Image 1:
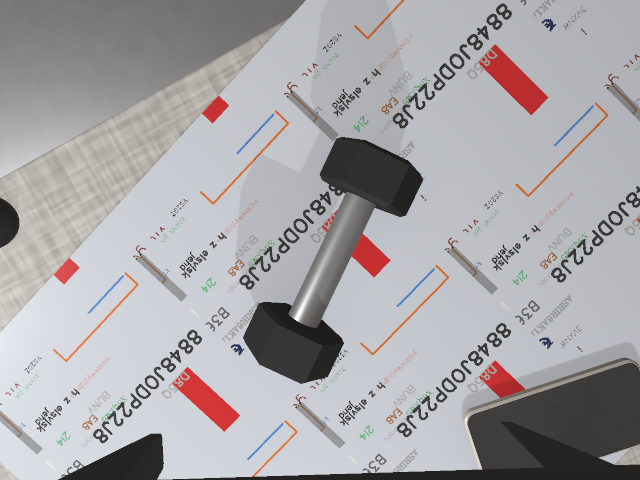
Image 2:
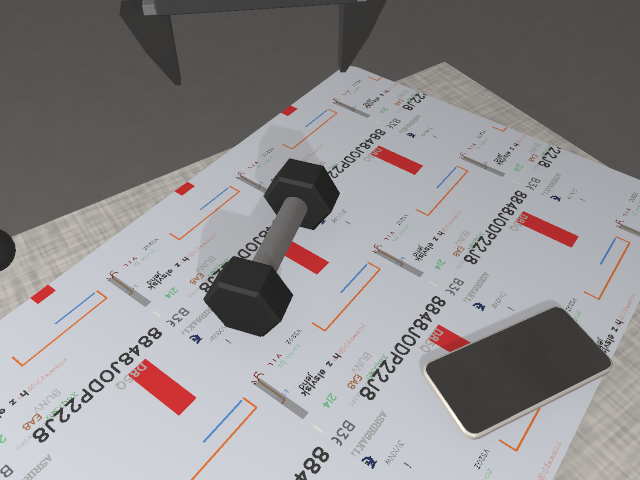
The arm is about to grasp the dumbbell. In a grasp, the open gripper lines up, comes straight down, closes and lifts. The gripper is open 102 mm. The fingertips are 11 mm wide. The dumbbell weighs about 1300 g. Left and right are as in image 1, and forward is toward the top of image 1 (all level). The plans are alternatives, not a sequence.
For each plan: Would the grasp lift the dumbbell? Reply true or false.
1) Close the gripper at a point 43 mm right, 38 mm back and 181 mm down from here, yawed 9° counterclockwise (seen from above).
false
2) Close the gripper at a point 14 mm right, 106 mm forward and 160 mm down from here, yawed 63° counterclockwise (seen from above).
false
